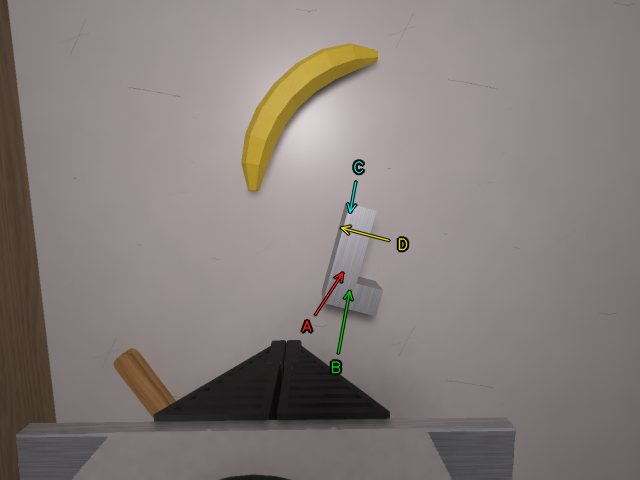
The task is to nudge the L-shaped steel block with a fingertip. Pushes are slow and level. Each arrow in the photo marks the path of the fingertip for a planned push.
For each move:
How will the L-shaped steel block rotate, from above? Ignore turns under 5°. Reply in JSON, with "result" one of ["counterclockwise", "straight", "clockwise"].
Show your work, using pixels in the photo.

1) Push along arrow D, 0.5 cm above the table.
Center of mass: (350, 262)
Path: (389, 240) to (341, 228)
Looking along the push, its line passes 2.6 cm right of the center of mass.
Pushing on the right turns it counterclockwise.
Answer: {"result": "counterclockwise"}
